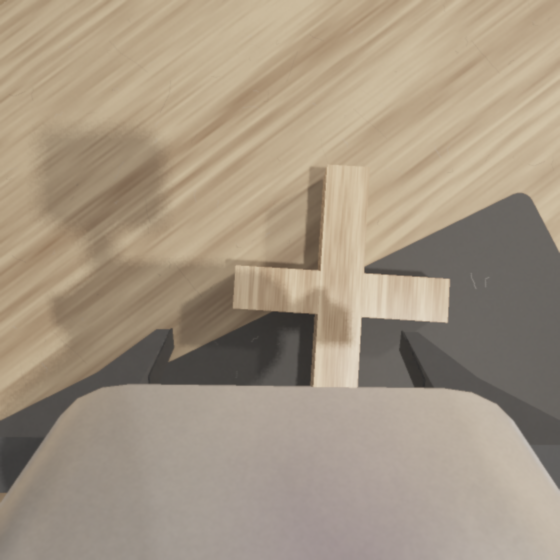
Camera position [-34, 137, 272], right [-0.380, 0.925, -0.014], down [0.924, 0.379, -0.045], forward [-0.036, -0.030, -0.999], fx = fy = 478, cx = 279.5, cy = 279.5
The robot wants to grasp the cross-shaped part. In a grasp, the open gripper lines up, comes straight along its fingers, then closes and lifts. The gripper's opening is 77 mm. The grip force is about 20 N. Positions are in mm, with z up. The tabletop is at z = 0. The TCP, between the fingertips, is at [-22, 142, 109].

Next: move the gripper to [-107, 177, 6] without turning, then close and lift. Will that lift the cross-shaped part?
No.
